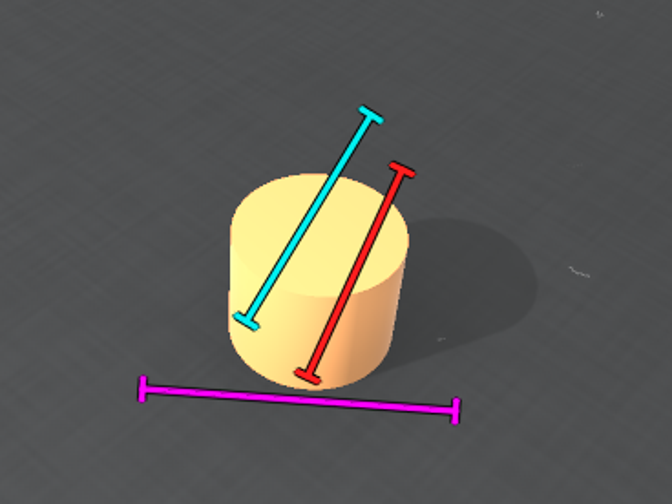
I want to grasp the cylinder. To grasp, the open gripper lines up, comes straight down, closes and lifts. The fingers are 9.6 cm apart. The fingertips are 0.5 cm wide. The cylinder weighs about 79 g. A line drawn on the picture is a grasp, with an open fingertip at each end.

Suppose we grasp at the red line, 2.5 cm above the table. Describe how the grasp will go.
It's held firmly, and lifts cleanly.
